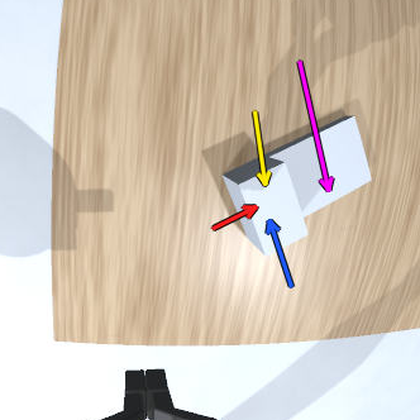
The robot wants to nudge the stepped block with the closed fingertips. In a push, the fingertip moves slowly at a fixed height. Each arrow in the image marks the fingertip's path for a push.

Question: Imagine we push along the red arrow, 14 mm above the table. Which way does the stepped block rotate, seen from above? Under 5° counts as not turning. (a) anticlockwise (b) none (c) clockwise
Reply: b
